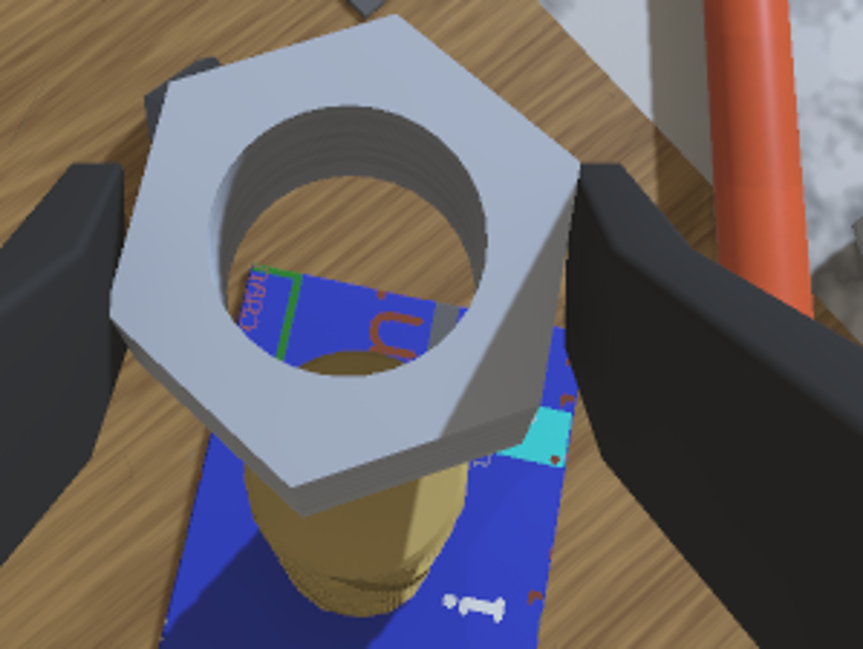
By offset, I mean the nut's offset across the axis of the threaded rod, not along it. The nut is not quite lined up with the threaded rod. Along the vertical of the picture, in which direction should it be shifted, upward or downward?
Downward
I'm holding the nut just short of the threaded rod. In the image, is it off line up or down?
up
